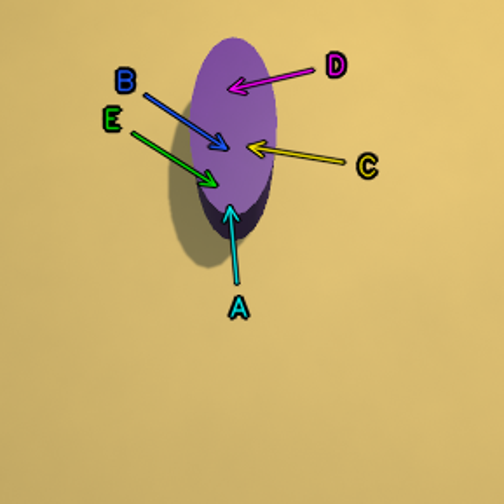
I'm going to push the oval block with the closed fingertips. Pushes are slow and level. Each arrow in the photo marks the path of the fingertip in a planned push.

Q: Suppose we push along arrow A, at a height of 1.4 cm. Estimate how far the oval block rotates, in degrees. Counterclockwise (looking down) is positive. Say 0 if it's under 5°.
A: 0
